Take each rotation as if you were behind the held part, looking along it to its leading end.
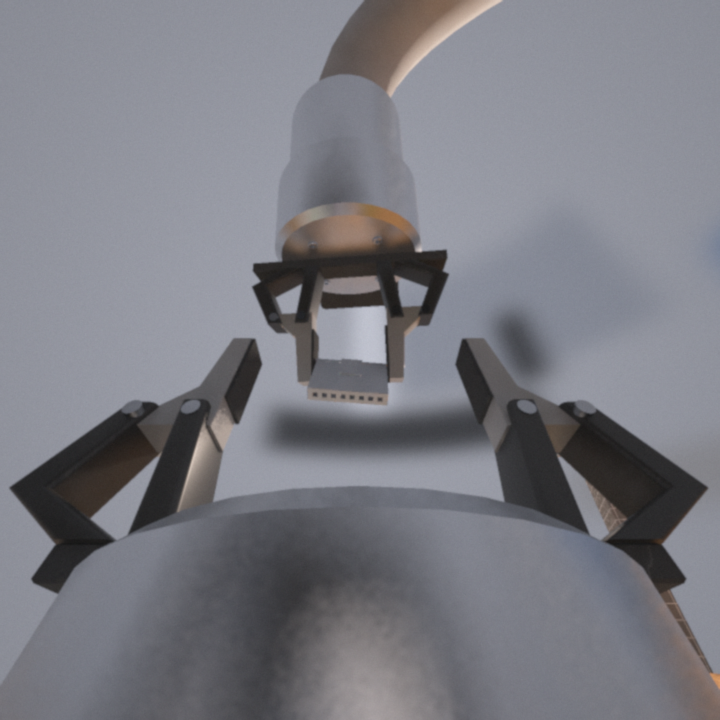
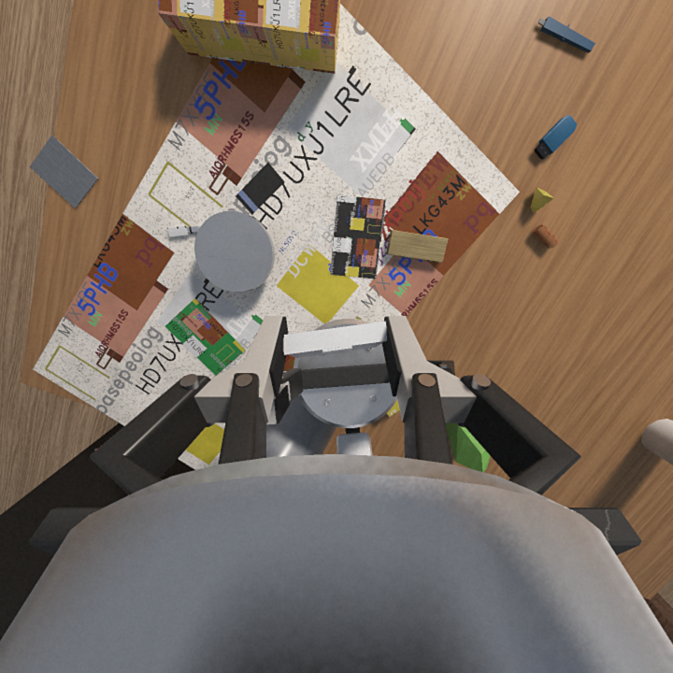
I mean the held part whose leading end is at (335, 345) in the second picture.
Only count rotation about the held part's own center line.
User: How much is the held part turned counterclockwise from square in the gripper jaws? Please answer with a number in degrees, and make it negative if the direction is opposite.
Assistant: 8

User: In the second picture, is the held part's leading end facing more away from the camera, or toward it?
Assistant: Away

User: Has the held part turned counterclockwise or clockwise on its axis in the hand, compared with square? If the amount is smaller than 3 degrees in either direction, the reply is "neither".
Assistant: Counterclockwise
